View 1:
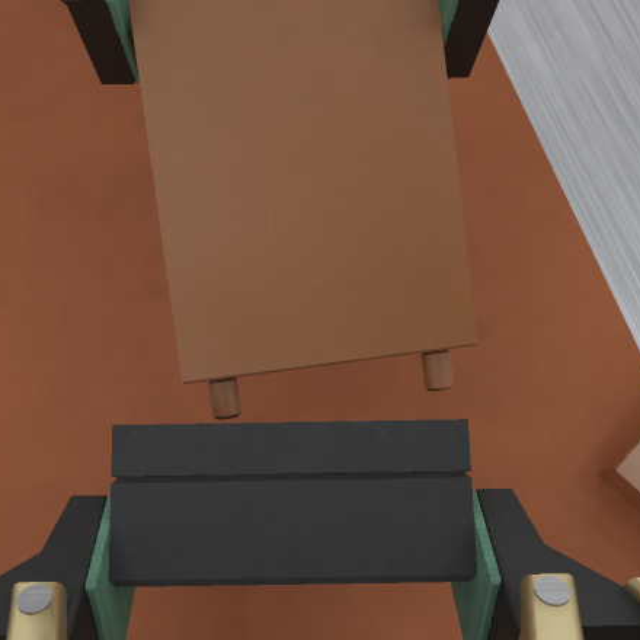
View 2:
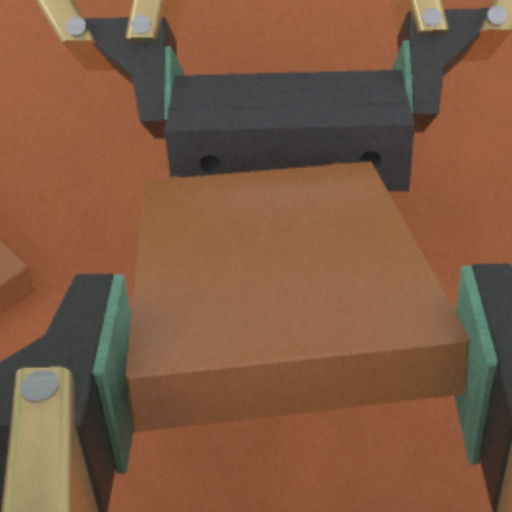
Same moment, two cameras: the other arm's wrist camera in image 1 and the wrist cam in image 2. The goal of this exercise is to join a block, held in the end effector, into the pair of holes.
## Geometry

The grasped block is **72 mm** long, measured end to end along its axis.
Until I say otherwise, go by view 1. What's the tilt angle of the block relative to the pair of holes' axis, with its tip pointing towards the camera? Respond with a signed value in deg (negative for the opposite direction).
-15
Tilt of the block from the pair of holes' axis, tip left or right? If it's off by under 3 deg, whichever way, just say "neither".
right
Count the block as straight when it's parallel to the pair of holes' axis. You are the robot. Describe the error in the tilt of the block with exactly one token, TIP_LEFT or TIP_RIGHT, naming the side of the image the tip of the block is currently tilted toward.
TIP_RIGHT
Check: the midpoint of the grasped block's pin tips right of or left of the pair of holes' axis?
right
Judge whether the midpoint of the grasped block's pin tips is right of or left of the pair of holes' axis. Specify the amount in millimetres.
7.3 mm right
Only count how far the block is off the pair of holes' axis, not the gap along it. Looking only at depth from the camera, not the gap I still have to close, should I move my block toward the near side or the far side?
Toward the near side.
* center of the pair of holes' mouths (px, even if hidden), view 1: (290, 428)
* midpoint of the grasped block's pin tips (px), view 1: (333, 403)
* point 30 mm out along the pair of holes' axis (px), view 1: (287, 254)
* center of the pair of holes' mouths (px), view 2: (290, 162)
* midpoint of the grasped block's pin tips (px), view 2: (257, 178)
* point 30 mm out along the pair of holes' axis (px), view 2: (292, 256)
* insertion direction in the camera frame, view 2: [-0.01, -0.57, 0.82]
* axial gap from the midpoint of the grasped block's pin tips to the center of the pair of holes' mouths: 4.2 mm
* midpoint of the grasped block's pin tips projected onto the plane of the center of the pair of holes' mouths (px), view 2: (257, 166)
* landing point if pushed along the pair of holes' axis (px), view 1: (334, 428)
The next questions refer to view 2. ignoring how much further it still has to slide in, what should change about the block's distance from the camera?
make it closer
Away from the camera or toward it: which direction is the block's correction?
Toward the camera.
